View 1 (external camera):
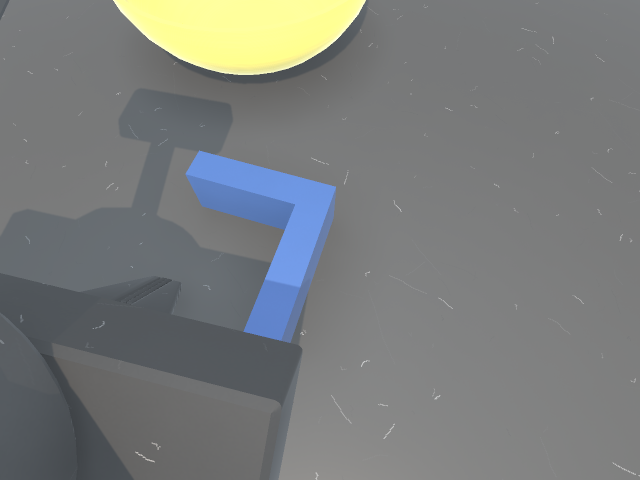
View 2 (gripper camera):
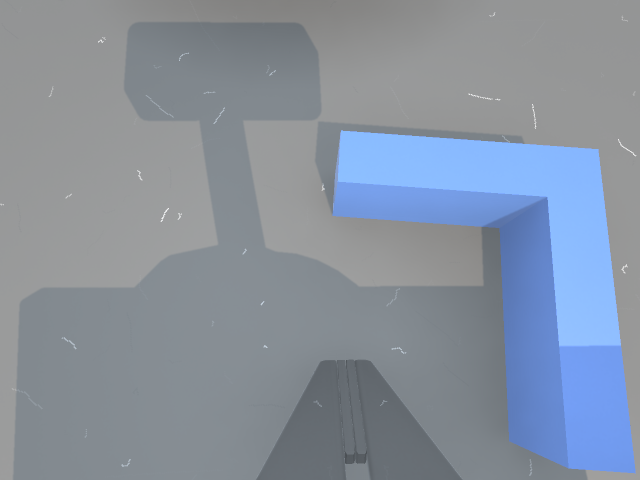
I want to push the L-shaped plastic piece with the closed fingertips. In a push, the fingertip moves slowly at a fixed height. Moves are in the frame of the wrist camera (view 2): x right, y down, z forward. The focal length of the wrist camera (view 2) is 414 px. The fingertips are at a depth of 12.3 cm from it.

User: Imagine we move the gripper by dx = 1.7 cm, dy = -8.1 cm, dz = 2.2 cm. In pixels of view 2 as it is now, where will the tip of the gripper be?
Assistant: [390, 112]

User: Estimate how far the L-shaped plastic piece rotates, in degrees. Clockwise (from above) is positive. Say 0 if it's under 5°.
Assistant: 38
